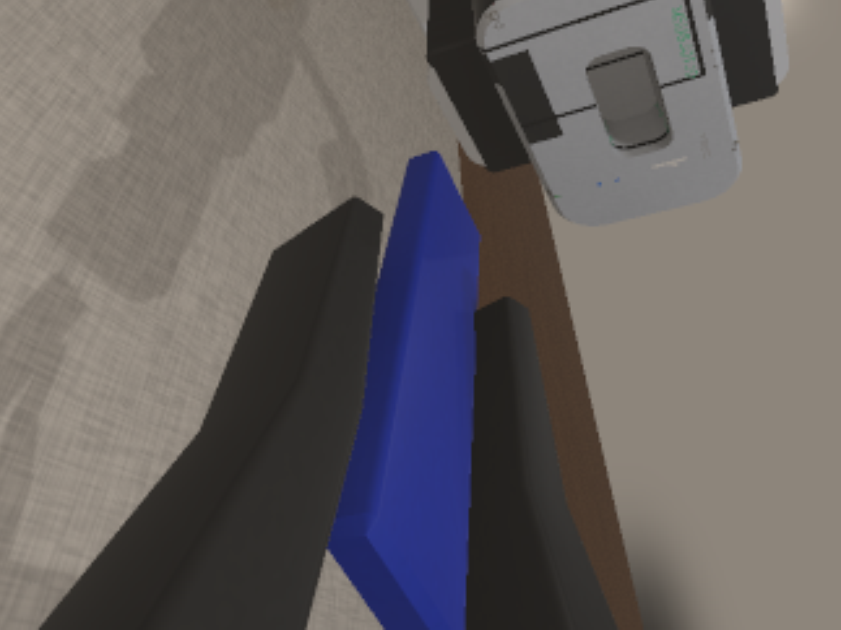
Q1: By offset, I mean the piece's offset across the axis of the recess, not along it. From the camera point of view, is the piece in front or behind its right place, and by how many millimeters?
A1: Behind, 9.0 mm

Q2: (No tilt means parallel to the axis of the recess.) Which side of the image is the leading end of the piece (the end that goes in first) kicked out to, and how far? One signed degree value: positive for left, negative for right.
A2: -2.4°

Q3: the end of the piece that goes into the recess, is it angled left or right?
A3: right

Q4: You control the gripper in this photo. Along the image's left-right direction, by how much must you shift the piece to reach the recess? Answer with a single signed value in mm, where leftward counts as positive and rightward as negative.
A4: -25.1 mm

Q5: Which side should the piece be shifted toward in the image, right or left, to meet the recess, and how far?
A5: Right, 25.1 mm

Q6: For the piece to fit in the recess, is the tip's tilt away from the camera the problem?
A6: Yes

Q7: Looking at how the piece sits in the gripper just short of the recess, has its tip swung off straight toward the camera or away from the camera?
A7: Its tip has swung 14.2° away from the camera.

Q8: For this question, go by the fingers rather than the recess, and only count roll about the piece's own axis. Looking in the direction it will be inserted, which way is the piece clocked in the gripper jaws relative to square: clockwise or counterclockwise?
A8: Clockwise
